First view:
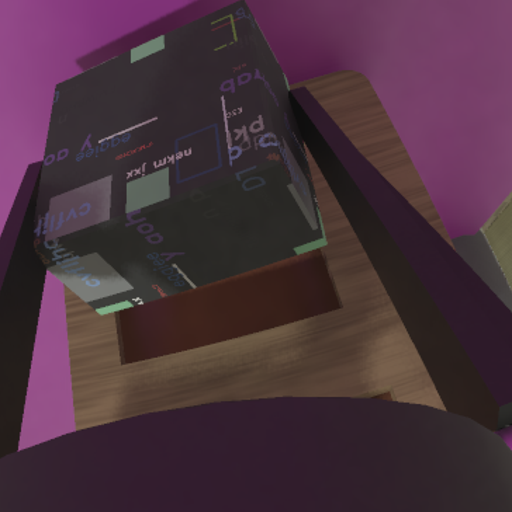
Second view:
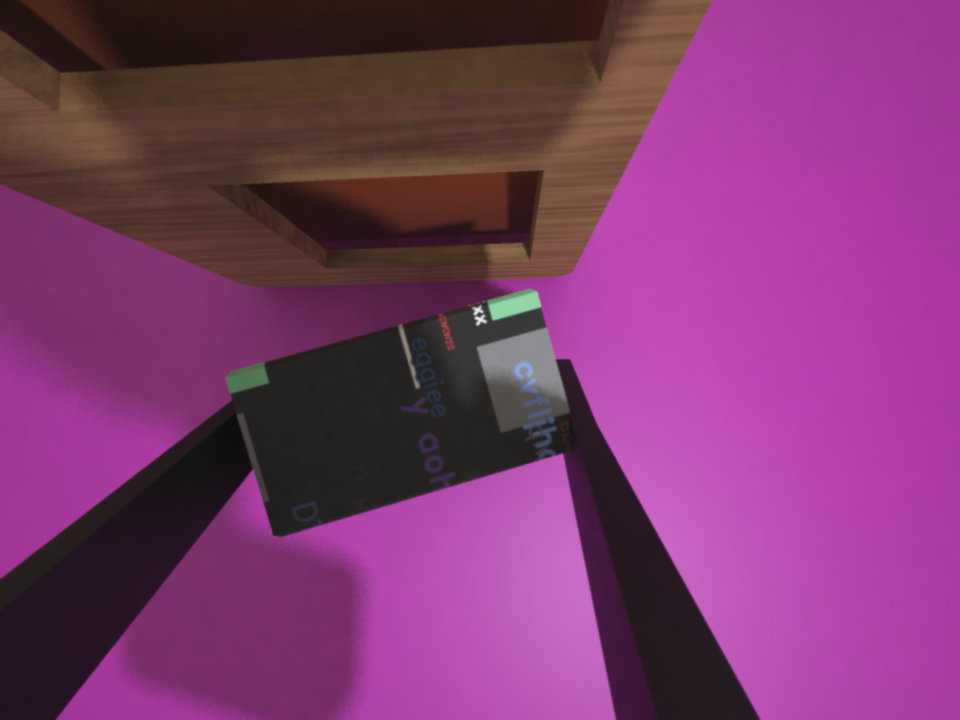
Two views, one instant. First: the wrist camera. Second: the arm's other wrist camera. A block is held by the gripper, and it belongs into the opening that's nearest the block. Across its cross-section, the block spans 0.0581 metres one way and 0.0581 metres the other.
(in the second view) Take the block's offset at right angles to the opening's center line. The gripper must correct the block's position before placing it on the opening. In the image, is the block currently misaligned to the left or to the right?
To the left
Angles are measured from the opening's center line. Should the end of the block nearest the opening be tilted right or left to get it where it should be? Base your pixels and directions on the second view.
right
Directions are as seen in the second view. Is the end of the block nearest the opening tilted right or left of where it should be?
left
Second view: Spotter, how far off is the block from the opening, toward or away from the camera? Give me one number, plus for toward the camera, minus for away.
-2 mm
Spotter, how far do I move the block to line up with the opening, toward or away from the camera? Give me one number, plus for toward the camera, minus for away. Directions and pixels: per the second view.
+2 mm
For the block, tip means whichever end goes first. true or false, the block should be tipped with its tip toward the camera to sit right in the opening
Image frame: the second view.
false
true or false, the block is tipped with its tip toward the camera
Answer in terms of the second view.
true
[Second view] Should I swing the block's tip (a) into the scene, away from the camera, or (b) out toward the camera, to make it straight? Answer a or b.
a
